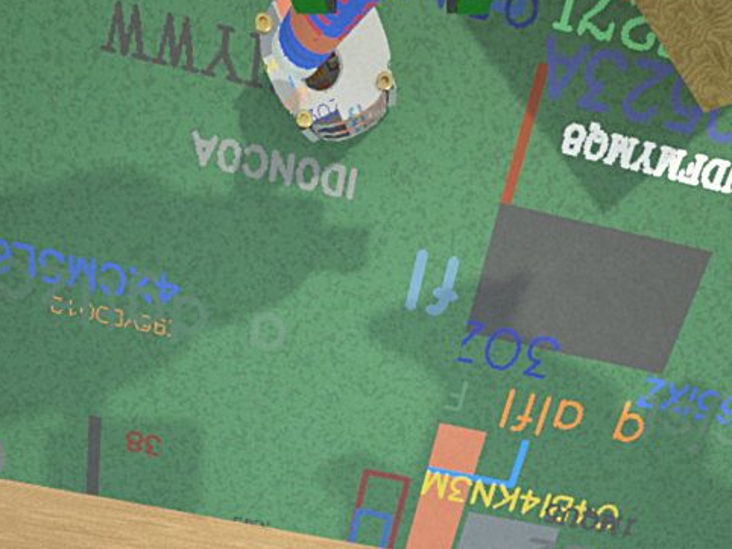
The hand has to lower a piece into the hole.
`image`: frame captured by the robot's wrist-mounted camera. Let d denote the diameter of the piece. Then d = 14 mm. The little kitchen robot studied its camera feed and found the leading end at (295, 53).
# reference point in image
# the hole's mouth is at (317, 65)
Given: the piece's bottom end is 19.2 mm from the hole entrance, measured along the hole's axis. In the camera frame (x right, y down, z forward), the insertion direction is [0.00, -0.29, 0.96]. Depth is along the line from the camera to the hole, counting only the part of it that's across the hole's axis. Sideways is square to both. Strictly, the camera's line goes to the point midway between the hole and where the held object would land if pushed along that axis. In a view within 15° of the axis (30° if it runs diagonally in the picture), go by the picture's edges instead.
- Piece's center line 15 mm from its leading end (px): (309, 33)
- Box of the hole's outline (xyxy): [296, 40, 339, 90]
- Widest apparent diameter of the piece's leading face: 48 px
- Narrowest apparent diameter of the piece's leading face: 37 px
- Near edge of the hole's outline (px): (329, 86)
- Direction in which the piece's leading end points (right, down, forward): [-0.43, -0.22, 0.87]
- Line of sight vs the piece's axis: 24°
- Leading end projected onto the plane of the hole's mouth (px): (306, 72)

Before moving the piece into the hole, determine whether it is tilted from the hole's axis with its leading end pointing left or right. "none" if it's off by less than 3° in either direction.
Left

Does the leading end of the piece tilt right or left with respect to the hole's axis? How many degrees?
24° left
